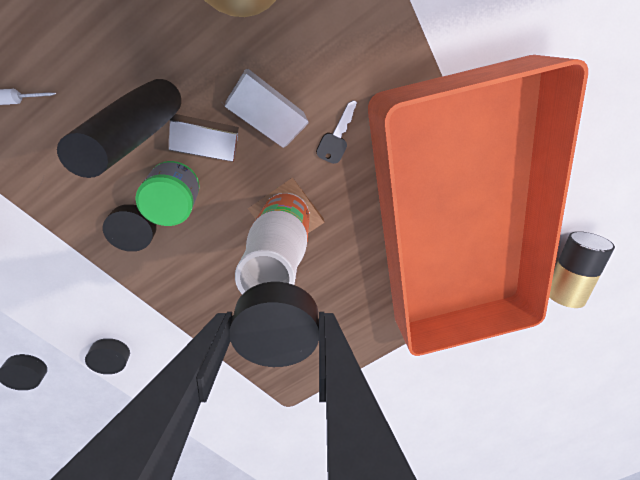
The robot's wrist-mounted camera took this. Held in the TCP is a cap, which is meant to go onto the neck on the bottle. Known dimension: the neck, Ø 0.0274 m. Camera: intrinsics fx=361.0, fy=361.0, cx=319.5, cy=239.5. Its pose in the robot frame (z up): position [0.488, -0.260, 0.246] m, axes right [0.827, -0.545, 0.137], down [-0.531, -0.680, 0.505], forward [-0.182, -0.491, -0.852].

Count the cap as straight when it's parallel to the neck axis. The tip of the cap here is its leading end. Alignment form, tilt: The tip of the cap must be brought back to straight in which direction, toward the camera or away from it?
The tip must be brought back 11° away from the camera.
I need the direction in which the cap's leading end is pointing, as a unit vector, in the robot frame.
[0.09, -0.05, -0.99]
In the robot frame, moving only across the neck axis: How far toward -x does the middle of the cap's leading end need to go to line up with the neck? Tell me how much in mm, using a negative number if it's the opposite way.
6
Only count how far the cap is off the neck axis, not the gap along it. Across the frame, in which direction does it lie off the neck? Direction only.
right
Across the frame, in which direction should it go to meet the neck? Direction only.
left
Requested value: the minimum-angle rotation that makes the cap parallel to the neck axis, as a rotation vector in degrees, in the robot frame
[-11, 5, -1]
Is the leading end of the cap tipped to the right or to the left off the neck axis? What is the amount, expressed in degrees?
left, 5°
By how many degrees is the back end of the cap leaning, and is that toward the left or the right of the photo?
5°, toward the right.
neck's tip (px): [264, 278]
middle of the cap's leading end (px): [276, 314]
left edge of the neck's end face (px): [236, 271]
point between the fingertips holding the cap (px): [276, 321]
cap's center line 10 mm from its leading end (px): [275, 333]
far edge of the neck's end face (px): [258, 303]
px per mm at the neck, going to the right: 2.2
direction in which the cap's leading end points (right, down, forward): [-0.03, -0.51, 0.86]
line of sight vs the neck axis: 26°
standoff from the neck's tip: 27 mm
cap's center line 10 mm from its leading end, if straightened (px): [273, 328]
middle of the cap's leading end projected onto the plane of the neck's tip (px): [283, 283]
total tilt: 12°
